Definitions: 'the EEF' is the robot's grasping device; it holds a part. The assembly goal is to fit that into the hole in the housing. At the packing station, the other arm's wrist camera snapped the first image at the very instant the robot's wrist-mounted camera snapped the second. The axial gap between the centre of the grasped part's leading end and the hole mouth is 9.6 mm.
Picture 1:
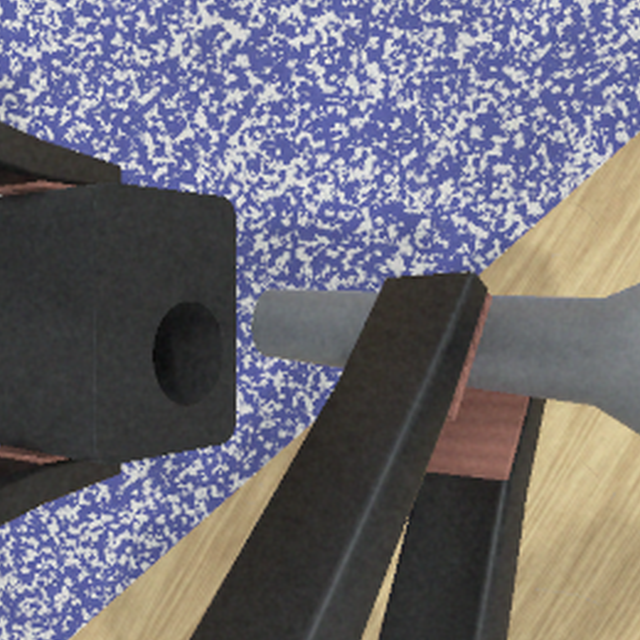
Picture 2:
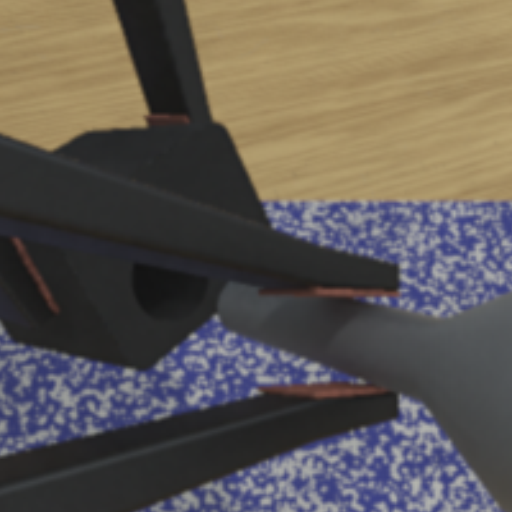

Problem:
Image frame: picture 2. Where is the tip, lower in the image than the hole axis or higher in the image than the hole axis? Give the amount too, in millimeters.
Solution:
Lower, 3.7 mm
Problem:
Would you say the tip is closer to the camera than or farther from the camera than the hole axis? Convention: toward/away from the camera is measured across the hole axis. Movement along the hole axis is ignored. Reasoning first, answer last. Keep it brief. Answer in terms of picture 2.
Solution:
Picture 2: tip at [241, 305], hole at [171, 277]
Picture 1: tip at [270, 322], hole at [189, 353]
Let g be the gap along the axis, d the offset away from picture 2's camera, and s the offset downward in picture 2
s ≈ 3.7 mm
In picture 2 it looks 13.2 mm out along the axis: 0.57 g + 0.82 d - 0.01 s = 13.2
In picture 1 it looks -5.7 mm across the axis (down is positive): -0.82 d + 0.57 s = -5.7
Solving: g = 9.5 mm, d = 9.5 mm
Answer: Farther
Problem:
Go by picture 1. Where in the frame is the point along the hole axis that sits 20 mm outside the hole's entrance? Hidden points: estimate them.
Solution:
[290, 359]
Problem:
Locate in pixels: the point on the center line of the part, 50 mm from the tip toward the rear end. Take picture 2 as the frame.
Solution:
[443, 362]
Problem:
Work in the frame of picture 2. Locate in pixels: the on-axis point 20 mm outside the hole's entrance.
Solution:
[239, 284]
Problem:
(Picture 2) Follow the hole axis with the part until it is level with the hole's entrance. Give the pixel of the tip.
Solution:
[210, 301]
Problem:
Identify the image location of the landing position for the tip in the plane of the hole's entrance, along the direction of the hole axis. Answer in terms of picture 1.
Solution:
[224, 321]
